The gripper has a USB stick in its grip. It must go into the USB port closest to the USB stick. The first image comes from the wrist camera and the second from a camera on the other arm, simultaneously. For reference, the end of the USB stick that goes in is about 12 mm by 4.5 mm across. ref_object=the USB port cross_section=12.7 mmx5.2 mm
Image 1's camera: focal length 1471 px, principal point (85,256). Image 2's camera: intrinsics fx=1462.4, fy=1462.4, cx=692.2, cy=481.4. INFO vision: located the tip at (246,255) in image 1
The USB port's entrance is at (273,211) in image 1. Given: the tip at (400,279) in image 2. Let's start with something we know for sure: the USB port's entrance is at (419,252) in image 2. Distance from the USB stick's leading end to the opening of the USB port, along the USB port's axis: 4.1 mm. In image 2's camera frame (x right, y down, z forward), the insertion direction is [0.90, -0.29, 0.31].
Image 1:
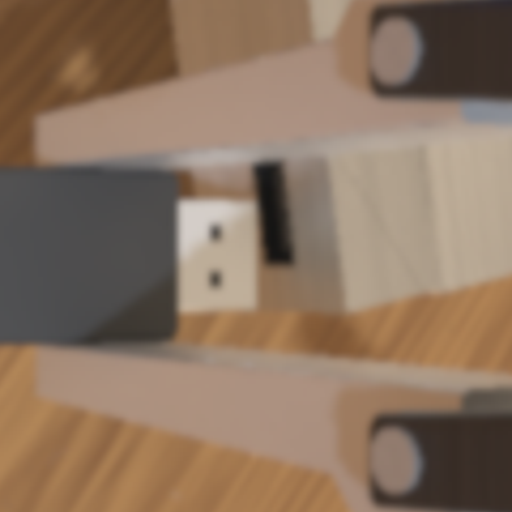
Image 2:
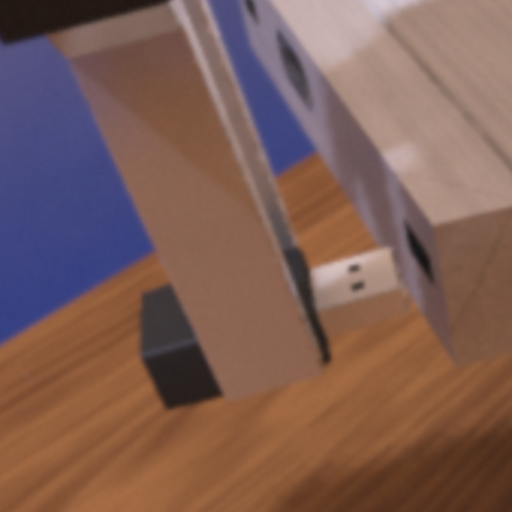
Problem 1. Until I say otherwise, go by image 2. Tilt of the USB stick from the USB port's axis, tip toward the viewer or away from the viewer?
Toward
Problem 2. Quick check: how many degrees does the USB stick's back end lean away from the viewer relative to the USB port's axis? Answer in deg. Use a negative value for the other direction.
12
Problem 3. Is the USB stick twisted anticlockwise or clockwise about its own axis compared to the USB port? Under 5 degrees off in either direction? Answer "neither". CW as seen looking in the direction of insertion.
neither
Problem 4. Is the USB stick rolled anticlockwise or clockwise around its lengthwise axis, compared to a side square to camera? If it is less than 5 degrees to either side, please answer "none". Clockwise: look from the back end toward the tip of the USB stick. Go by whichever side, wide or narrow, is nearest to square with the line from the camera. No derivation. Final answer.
Clockwise
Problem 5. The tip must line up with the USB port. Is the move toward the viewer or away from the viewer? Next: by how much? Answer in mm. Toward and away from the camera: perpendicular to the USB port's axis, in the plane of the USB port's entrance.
Away, 3 mm
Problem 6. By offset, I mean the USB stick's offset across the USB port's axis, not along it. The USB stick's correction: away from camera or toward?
Away from the camera.
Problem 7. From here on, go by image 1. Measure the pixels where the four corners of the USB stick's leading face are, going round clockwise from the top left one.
(234,203), (258,202), (258,309), (234,308)
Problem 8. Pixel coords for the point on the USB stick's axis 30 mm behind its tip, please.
(8,255)
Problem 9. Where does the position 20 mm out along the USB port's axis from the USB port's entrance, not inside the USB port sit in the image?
(138,238)
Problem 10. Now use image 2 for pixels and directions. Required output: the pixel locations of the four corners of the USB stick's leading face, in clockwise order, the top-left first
(391,245), (400,272), (411,314), (401,286)
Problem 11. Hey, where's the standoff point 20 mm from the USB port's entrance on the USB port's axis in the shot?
(278,287)
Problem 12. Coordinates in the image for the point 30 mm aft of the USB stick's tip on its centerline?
(187,341)
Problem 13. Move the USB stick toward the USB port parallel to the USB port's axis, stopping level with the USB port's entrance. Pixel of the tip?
(429,272)
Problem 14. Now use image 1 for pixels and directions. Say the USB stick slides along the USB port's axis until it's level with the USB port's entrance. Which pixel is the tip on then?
(271,250)
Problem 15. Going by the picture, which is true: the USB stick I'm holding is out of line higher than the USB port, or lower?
lower
